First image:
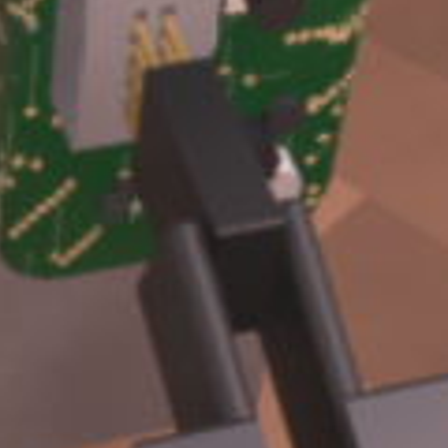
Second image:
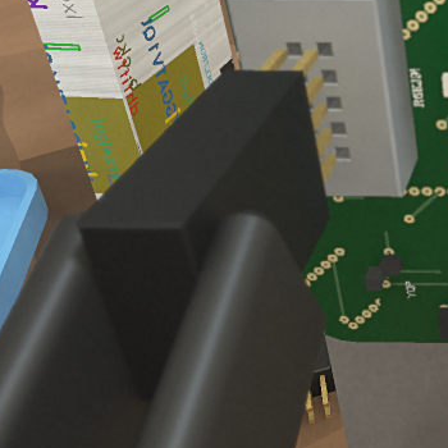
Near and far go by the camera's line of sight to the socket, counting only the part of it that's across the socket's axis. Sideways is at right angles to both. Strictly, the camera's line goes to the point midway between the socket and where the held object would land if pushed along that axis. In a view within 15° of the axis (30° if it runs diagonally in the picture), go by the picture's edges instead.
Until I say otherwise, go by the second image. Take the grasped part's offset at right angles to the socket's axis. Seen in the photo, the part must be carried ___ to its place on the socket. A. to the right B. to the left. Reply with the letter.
A
